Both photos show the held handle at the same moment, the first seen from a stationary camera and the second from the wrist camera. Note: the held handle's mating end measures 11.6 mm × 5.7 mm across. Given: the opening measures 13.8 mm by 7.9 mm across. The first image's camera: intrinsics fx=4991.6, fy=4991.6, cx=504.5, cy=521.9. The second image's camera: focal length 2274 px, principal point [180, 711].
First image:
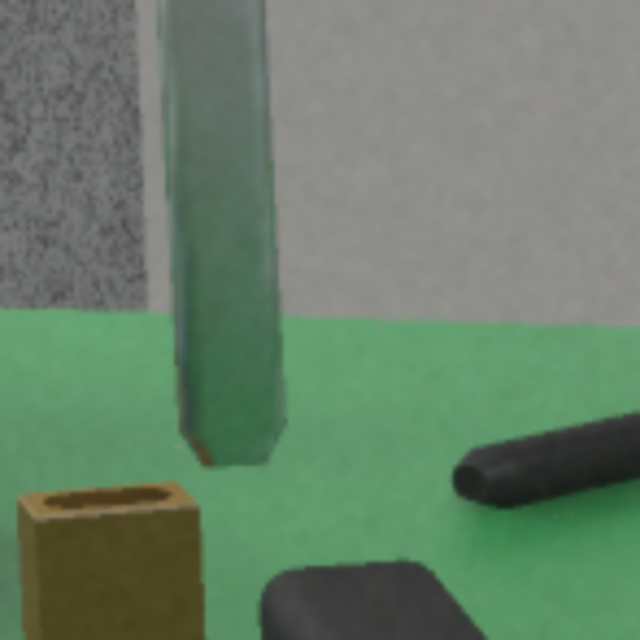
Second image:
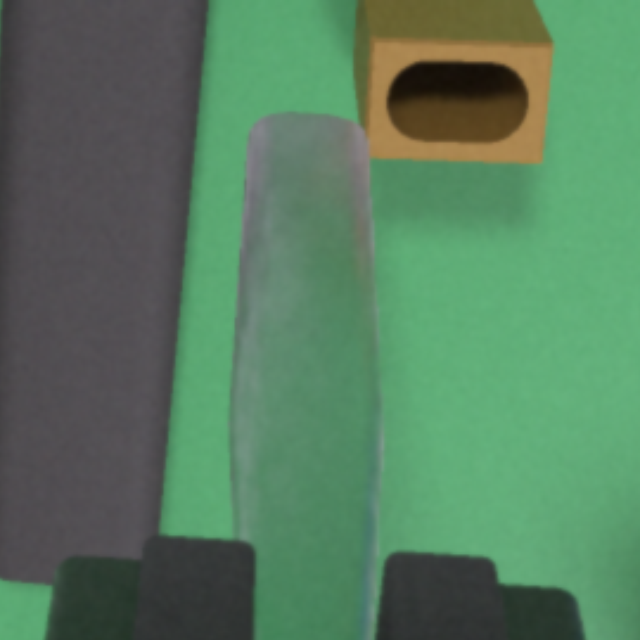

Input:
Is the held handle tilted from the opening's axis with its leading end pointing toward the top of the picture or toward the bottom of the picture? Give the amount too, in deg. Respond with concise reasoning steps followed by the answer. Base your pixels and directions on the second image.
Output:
Leading end at [308, 130]
50 mm back along its center line: [306, 355]
If it were straight, that would be at [314, 293]
The difference has a component of 63.2 px toward the bottom of the picture
At about 12.31 px/mm, that's 63.2 / 12.31 = 5.1 mm
Its back end leans asin(5.1 / 50) = 6° that way, so its leading end points toward the top of the picture
=> 6° up

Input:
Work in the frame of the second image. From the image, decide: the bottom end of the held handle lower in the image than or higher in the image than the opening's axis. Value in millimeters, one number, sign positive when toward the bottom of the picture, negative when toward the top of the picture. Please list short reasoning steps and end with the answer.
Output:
Leading end at [308, 130], opening at [457, 102]
Gap along the axis ≈ 1.9 mm
Pushed straight in, it lands at [307, 125]
Its miss has a component of 24.4 px toward the bottom of the picture
Scale that way ≈ 10.35 px/mm
Offset = 24.4 / 10.35 = 2.4 mm
=> 2.4

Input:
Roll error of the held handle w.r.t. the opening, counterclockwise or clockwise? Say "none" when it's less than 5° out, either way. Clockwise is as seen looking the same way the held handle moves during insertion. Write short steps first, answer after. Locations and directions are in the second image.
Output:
Across its leading end, its midline runs from [272, 127] to [344, 132]
Matched to the opening, that would run from [272, 128] to [344, 131]
So it's rolled about 2° clockwise
=> none

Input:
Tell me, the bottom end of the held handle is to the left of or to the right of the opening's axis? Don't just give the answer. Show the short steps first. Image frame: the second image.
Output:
Leading end at [308, 130], opening at [457, 102]
Gap along the axis ≈ 1.9 mm
Pushed straight in, it lands at [307, 125]
Its miss has a component of 148.5 px left
Scale that way ≈ 10.33 px/mm
Offset = 148.5 / 10.33 = 14.4 mm
=> left

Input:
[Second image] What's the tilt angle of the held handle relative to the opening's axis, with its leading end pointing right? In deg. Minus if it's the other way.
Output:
1

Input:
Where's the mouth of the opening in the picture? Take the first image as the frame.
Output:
[107, 498]

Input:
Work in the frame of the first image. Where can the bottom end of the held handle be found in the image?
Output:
[234, 464]

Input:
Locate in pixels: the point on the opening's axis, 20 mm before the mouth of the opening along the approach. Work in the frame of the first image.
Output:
[99, 311]

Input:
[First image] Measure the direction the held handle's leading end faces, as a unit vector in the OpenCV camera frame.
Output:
[0.04, 0.99, 0.12]

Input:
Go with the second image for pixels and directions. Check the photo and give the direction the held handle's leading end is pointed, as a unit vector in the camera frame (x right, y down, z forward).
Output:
[0.05, -0.57, 0.82]

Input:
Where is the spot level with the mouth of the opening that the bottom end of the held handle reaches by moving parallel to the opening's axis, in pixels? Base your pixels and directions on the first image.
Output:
[235, 482]
